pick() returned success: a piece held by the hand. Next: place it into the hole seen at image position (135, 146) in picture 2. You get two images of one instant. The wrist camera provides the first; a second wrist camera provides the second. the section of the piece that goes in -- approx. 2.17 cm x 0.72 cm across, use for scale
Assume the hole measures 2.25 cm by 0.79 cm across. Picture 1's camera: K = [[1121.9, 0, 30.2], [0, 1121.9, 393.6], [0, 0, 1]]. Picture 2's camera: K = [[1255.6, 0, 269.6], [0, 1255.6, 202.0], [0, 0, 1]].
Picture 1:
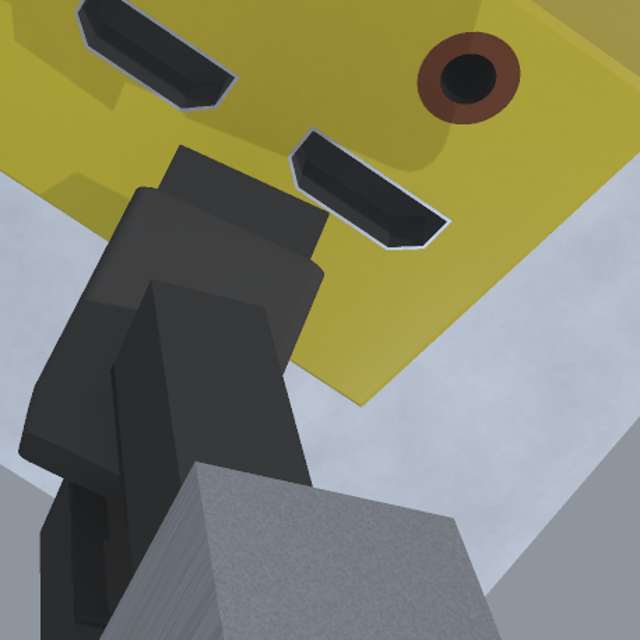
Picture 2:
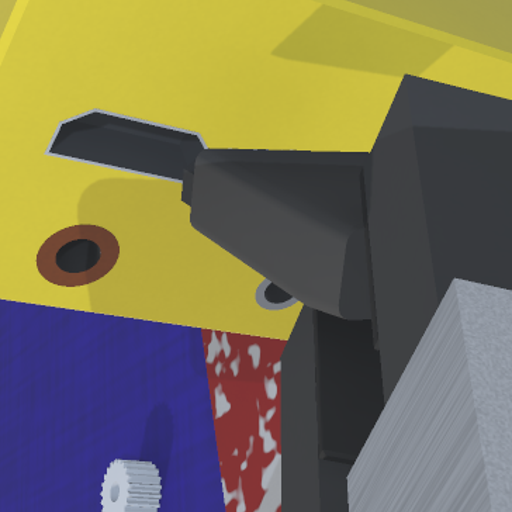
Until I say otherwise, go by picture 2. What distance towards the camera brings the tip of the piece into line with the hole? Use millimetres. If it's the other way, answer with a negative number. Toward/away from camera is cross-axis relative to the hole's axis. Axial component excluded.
6.2
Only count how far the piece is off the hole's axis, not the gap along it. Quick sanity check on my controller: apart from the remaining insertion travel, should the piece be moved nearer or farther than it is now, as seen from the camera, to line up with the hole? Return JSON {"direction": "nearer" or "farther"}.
{"direction": "nearer"}
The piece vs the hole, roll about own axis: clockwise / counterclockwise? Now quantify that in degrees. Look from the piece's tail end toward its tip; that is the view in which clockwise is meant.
counterclockwise, 12 degrees
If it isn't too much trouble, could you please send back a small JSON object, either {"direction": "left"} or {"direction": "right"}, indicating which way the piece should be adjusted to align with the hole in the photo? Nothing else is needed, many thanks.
{"direction": "left"}
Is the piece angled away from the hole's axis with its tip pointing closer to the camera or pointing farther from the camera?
farther
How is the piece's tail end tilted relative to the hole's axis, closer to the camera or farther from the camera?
closer
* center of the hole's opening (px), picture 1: [361, 197]
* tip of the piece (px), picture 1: [247, 191]
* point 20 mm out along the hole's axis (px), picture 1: [349, 271]
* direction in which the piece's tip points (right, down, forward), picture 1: [0.42, -0.82, 0.38]
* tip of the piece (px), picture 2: [256, 174]
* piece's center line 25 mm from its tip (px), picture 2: [343, 220]
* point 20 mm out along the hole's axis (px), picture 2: [170, 243]
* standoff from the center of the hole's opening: 7.9 mm
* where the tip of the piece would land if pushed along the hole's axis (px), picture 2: [240, 139]
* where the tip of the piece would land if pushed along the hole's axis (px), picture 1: [256, 165]
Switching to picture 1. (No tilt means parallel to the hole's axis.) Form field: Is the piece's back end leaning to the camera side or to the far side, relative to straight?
The back end leans 25° to the far side.
